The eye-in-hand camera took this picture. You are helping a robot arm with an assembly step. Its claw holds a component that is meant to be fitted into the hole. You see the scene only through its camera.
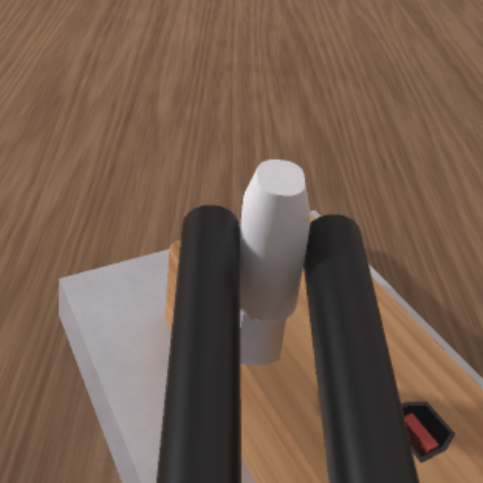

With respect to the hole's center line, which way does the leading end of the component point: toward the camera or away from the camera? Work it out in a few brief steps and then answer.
If it were straight, the component would be seen about 46° from end-on
It's seen about 41° from end-on
Its back end leans 46 - 41 = 5° toward the camera, so its leading end points away from the camera
Answer: Away
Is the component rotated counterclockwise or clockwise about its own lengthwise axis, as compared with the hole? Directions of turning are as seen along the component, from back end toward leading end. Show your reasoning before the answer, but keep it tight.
Across its leading end, its midline runs from [236, 344] to [278, 347]
Matched to the hole, that would run from [238, 352] to [275, 338]
So it's rolled about 28° clockwise
Answer: Clockwise
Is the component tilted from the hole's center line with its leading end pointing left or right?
Left
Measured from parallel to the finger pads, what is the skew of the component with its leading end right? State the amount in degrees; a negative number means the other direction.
0
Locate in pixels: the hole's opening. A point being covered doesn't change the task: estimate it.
[421, 427]
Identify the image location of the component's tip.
[257, 345]
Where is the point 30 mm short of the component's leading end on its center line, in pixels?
[276, 207]
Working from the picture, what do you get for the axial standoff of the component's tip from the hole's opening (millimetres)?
7.0 mm
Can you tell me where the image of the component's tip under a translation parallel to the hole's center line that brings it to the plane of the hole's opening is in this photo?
[253, 377]
